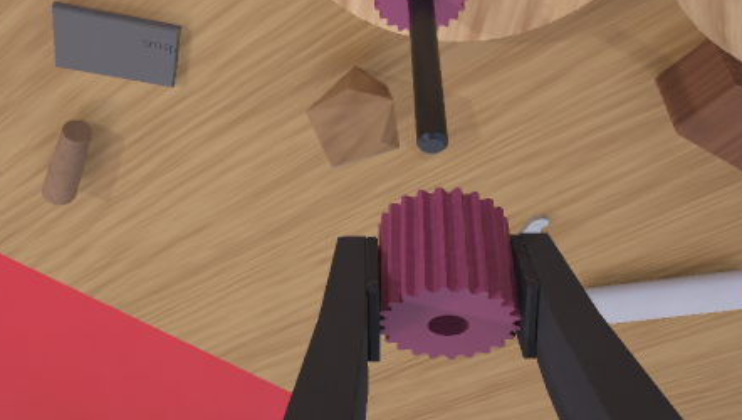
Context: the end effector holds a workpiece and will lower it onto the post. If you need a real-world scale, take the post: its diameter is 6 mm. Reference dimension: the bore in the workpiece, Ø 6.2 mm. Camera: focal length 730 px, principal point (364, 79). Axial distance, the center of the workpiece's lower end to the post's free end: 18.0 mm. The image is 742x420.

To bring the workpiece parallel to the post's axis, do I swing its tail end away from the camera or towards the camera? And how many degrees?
1° away
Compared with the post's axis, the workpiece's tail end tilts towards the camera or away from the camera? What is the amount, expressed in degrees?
1° towards
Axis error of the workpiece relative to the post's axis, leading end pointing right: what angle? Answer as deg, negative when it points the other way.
2
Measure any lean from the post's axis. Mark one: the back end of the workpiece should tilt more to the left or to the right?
right
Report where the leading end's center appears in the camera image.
(443, 227)
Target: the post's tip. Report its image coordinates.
(432, 146)
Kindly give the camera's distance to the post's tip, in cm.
13.8 cm
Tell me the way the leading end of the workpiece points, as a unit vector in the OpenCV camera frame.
[0.03, -0.68, 0.73]
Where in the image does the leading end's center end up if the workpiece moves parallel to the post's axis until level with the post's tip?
(436, 146)
